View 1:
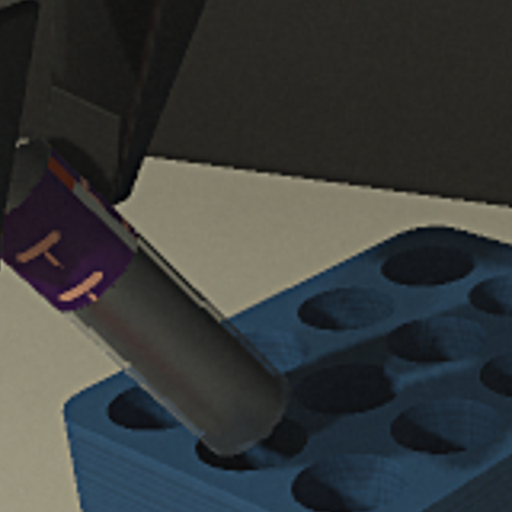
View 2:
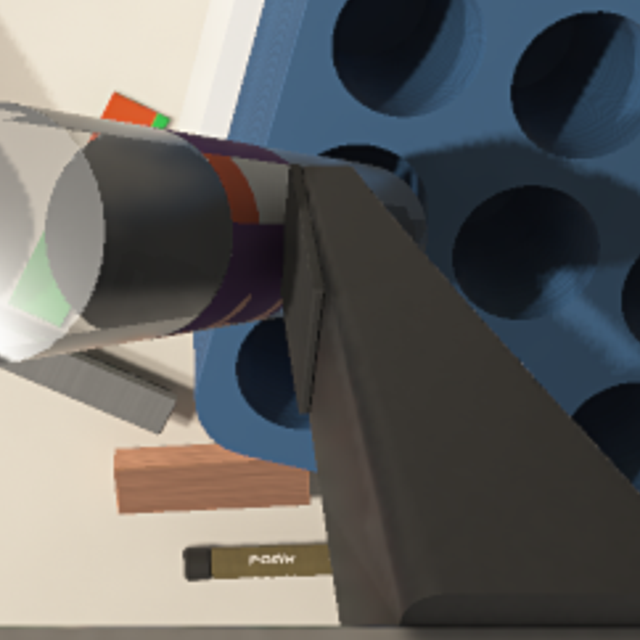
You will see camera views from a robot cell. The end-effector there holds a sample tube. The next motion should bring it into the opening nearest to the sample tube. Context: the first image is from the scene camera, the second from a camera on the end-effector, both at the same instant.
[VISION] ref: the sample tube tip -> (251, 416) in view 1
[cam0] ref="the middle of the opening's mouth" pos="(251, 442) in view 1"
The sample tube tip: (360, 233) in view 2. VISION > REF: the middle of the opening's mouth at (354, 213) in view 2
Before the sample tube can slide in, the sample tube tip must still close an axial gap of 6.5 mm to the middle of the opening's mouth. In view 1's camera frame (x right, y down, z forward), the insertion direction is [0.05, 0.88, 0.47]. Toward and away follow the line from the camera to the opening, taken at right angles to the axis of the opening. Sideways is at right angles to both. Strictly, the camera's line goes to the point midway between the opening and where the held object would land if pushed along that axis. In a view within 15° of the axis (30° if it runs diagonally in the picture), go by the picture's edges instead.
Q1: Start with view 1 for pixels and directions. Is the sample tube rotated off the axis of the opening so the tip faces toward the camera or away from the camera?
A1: away
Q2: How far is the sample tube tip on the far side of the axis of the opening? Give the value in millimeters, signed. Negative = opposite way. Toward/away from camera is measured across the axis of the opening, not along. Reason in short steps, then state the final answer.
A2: View 1: tip at (251, 416), opening at (251, 442)
View 2: tip at (360, 233), opening at (354, 213)
Let g be the gap along the axis, d the offset away from view 1's camera, and s the offset to the right in view 1
s ≈ 0.7 mm
In view 1 it looks 5.5 mm out along the axis: 0.87 g + 0.49 d = 5.5
In view 2 it looks -0.3 mm across the axis (right is positive): 0.97 d + 0.23 s = -0.3
Solving: g = 6.6 mm, d = -0.5 mm
So: -0.5
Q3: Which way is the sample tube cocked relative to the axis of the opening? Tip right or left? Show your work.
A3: Tip at (251, 416)
50 mm back along its center line: (95, 268)
If it were straight, that would be at (222, 197)
The difference has a component of 135.5 px left
At about 5.12 px/mm, that's 135.5 / 5.12 = 26.5 mm
Its back end leans asin(26.5 / 50) = 32° that way, so its tip points right
So: right
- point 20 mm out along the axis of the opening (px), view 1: (240, 359)
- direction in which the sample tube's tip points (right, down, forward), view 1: [0.53, 0.59, 0.60]
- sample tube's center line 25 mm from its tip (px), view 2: (305, 232)
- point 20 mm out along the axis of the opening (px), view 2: (374, 260)
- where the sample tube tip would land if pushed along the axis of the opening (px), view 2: (354, 218)
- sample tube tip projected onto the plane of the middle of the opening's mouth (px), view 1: (255, 442)
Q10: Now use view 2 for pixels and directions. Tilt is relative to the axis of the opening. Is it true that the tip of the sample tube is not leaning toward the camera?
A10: Yes
